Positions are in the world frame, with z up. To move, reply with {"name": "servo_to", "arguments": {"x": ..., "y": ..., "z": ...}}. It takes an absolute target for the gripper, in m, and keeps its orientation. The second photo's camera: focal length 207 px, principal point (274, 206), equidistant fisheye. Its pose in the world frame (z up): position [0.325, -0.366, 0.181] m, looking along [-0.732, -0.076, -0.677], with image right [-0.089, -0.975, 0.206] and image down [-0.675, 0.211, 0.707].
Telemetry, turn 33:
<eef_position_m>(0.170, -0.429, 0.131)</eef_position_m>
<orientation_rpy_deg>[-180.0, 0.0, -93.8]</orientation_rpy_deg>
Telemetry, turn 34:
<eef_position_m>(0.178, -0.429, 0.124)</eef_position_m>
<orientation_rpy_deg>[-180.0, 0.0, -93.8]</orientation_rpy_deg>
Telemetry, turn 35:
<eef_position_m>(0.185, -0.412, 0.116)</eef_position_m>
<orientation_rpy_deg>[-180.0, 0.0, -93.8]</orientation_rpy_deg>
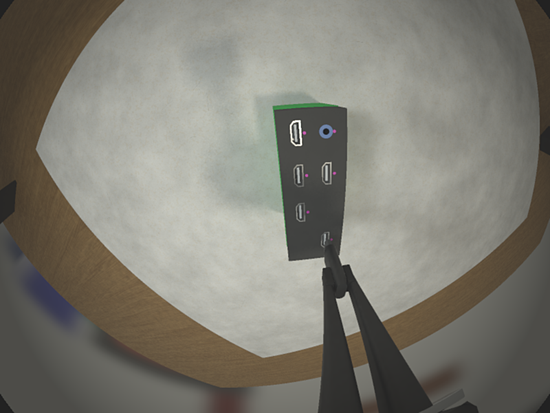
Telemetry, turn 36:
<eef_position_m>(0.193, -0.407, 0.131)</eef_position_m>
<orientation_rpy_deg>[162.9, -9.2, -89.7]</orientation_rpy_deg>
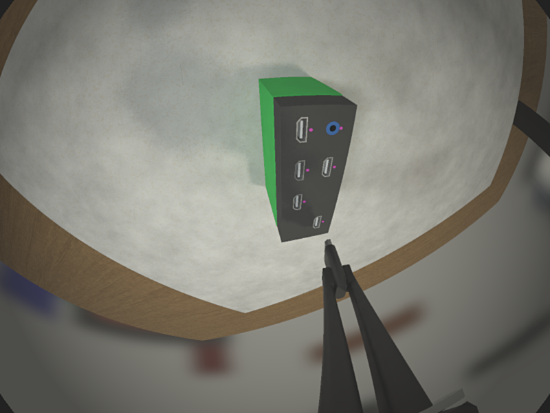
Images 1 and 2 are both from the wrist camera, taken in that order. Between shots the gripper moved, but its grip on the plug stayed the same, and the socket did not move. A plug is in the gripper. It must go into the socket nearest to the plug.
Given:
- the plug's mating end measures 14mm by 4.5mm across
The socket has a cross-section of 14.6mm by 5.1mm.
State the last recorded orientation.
[162.9, -9.2, -89.7]
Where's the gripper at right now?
(0.193, -0.407, 0.131)
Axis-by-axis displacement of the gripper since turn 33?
(0.023, 0.022, 0.000)
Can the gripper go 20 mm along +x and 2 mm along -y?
{"name": "servo_to", "arguments": {"x": 0.213, "y": -0.409, "z": 0.131}}
